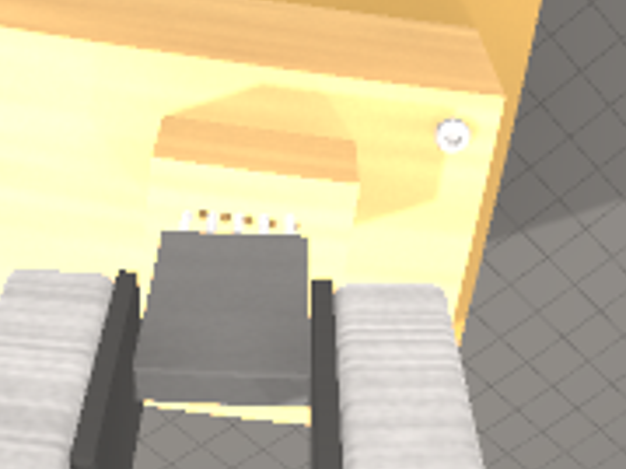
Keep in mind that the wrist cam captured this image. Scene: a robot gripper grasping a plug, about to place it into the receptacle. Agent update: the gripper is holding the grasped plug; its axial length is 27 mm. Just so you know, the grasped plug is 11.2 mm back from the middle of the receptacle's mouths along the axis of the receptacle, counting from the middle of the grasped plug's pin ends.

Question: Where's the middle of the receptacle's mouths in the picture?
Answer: (249, 221)
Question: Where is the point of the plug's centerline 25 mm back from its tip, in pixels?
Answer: (222, 377)
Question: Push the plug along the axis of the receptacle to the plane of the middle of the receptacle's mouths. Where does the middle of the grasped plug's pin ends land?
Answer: (244, 163)
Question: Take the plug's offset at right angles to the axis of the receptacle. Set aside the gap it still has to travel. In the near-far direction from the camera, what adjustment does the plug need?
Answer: Move it farther from the camera.
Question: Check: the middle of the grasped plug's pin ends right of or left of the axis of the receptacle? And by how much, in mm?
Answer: left, 1 mm
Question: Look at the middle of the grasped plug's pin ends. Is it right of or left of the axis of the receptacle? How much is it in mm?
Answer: left, 1 mm
